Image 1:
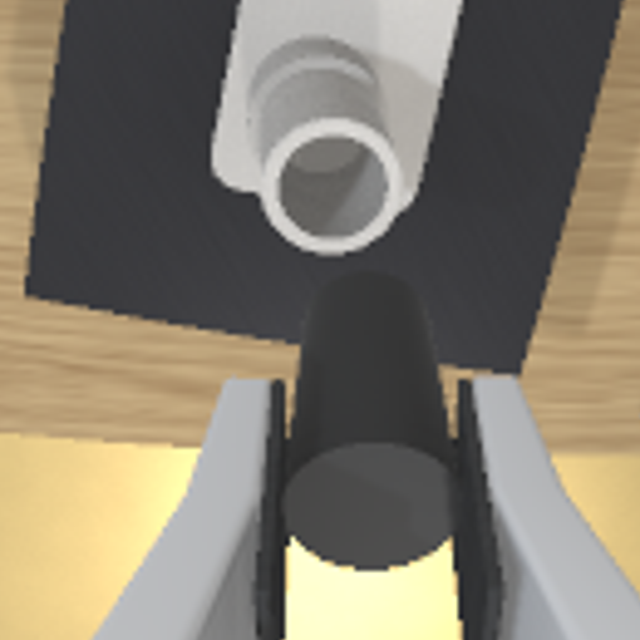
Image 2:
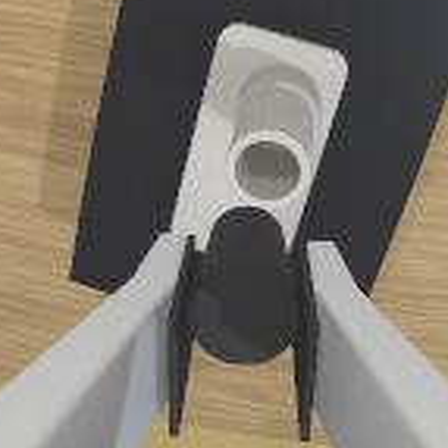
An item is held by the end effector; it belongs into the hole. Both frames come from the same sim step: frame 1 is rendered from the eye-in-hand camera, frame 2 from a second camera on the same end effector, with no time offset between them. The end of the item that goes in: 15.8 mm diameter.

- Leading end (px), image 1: (366, 324)
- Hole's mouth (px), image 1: (333, 188)
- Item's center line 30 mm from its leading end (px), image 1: (372, 501)
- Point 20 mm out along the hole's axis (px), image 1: (344, 238)
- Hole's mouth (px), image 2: (267, 171)
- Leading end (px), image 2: (247, 240)
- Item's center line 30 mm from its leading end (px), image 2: (243, 316)
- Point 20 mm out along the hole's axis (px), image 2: (260, 210)
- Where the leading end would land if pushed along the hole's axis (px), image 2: (263, 158)
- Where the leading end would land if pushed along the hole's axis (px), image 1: (340, 209)
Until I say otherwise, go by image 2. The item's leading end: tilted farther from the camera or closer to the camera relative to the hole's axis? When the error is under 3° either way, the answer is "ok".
Farther
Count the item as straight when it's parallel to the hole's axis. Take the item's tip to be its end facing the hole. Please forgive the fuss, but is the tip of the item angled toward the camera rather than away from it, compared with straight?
No
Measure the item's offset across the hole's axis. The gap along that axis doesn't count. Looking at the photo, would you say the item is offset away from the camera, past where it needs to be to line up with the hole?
No
